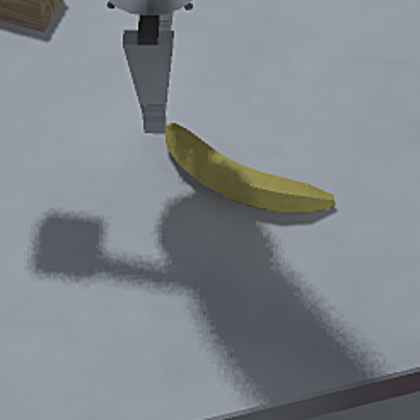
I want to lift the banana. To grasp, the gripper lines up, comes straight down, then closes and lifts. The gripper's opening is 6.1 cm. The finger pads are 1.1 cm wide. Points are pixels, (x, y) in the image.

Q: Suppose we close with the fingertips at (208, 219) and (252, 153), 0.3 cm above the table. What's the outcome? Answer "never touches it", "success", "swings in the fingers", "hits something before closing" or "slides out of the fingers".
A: success
